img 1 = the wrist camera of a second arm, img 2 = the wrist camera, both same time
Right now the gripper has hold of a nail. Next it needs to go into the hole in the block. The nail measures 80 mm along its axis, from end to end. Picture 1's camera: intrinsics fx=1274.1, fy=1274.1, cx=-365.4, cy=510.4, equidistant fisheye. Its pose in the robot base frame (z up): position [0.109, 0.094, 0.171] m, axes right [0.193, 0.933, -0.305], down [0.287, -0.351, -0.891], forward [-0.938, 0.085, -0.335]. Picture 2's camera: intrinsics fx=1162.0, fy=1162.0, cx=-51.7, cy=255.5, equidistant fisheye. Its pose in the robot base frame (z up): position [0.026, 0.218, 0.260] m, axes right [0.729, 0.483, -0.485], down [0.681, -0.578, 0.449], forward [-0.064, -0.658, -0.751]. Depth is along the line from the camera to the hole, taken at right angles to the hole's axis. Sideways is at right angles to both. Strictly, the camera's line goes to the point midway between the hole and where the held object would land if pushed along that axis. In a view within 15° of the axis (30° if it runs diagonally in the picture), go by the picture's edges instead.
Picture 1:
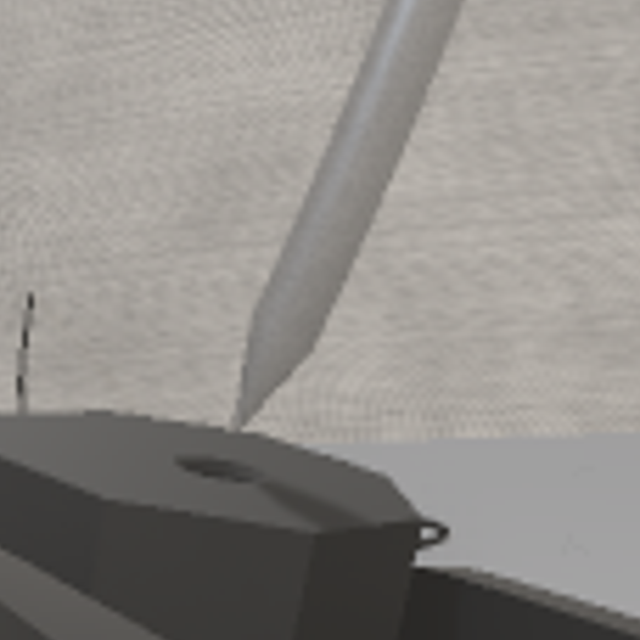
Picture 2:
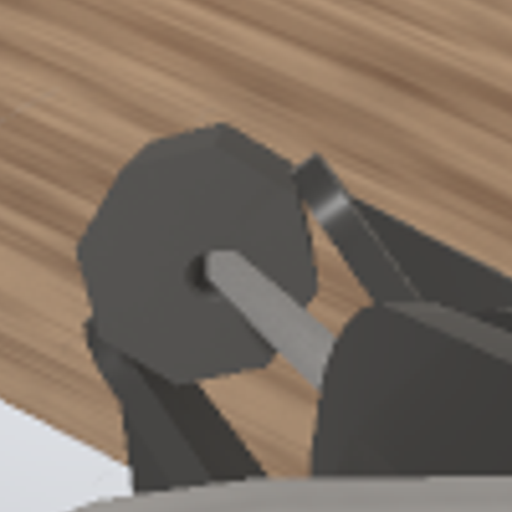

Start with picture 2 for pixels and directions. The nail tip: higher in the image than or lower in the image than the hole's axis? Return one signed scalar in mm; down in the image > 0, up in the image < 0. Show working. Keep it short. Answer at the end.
Leading end at [211, 255], hole at [211, 276]
Gap along the axis ≈ 2.5 mm
Pushed straight in, it lands at [212, 251]
Its miss has a component of 25.6 px up in the image
Scale that way ≈ 7.68 px/mm
Offset = 25.6 / 7.68 = 3.3 mm
Answer: -3.3

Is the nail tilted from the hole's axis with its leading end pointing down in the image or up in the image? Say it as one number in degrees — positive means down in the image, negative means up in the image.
-1

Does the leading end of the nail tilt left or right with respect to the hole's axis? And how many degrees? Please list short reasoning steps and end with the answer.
Leading end at [211, 255]
30 mm back along its center line: [285, 324]
If it were straight, that would be at [193, 317]
The difference has a component of 92.0 px right
At about 9.87 px/mm, that's 92.0 / 9.87 = 9.3 mm
Its back end leans asin(9.3 / 30) = 18° that way, so its leading end points left
Answer: 18 degrees left
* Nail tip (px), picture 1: [236, 425]
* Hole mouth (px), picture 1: [221, 469]
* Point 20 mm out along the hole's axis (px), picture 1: [261, 163]
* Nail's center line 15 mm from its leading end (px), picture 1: [331, 225]
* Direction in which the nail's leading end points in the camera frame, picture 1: [-0.29, 0.84, 0.46]
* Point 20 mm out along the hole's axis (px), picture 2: [200, 317]
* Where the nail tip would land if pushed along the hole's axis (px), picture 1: [231, 461]
